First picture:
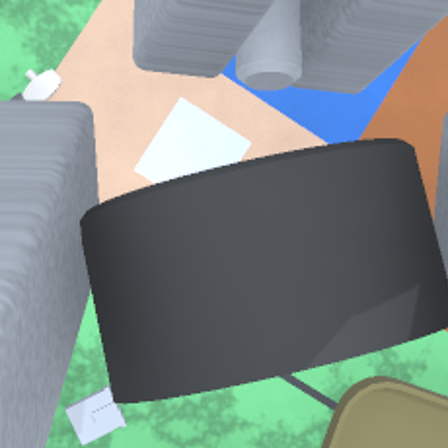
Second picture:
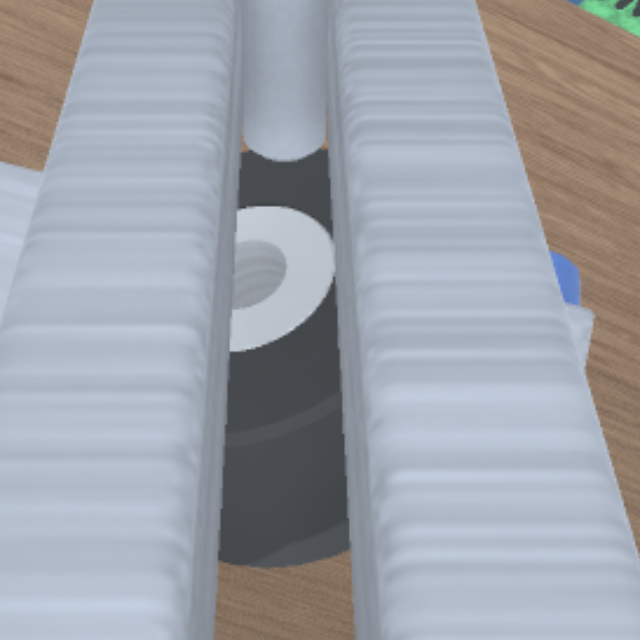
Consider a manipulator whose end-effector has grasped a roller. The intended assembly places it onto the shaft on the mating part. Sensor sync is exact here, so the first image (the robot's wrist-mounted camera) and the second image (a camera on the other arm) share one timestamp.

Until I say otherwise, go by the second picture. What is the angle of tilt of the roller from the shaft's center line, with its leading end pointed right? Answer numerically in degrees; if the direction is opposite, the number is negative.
-14.8
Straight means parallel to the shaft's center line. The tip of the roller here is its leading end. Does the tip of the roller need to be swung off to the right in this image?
Yes.
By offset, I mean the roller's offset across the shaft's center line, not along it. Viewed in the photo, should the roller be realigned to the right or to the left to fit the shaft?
Right
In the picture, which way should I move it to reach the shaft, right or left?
right
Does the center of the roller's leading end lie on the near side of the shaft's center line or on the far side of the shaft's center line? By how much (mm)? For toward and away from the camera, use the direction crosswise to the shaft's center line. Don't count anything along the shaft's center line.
Near side, 2.7 mm
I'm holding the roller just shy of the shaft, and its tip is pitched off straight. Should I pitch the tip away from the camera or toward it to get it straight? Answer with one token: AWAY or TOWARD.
AWAY
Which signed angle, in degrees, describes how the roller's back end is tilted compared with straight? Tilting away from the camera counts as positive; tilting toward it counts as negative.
+6.7°
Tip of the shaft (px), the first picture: [269, 81]
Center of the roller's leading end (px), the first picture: [246, 180]
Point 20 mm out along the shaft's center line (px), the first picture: [273, 246]
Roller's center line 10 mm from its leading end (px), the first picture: [266, 270]
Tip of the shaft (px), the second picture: [284, 143]
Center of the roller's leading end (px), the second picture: [244, 273]
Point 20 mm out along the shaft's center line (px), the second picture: [284, 305]
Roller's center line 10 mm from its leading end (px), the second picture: [270, 339]
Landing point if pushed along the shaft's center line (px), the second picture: [242, 160]
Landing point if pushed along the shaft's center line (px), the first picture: [244, 68]
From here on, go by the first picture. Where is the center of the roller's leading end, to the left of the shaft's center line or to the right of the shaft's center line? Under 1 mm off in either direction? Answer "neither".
Left
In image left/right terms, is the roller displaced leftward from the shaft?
Yes
